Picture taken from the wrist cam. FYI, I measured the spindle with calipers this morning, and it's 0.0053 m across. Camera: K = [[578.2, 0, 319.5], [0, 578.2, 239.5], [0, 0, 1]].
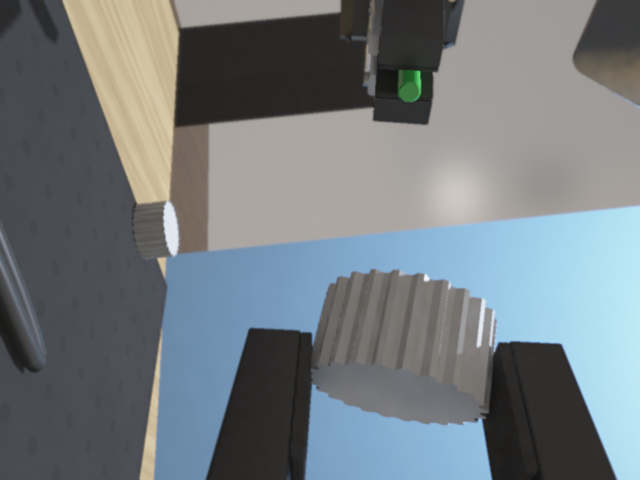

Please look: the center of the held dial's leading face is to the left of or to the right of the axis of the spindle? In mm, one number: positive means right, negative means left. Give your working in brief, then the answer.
Leading end at [408, 310], spindle at [409, 92]
Gap along the axis ≈ 63.5 mm
Pushed straight on, it lands at [408, 98]
Its miss has a component of 0.5 px left
Scale that way ≈ 4.25 px/mm
Offset = 0.5 / 4.25 = 0.1 mm
Answer: -0.1
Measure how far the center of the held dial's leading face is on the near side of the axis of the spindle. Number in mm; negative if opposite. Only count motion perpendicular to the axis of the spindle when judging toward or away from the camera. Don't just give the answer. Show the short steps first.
Leading end at [408, 310], spindle at [409, 92]
Gap along the axis ≈ 63.5 mm
Pushed straight on, it lands at [408, 98]
Its miss has a component of 6.0 px to the far side
Scale that way ≈ 3.68 px/mm
Offset = 6.0 / 3.68 = 1.6 mm
Answer: -1.6
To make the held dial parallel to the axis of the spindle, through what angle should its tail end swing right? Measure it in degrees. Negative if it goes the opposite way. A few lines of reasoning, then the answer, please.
Leading end at [408, 310]
10 mm back along its center line: [398, 369]
If it were straight, that would be at [409, 363]
The difference has a component of 10.5 px left
At about 6.6 px/mm, that's 10.5 / 6.6 = 1.6 mm
Its tail end leans asin(1.6 / 10) = 9° that way, so its leading end points right
Answer: 9
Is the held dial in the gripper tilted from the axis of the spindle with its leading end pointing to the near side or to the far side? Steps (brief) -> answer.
If it were straight, the held dial would be seen about 52° from end-on
It's seen about 66° from end-on
Its tail end leans 66 - 52 = 14° to the far side, so its leading end points to the near side
Answer: near side
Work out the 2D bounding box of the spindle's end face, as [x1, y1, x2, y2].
[397, 82, 420, 102]
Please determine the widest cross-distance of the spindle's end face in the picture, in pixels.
23
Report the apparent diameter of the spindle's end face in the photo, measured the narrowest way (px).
19
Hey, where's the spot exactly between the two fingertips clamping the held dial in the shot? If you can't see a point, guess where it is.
[399, 364]
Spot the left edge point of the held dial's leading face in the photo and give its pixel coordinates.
[333, 298]
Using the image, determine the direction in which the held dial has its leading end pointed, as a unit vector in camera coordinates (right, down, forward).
[0.23, -0.85, 0.48]
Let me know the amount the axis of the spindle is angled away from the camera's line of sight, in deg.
31
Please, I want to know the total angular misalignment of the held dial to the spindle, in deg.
16
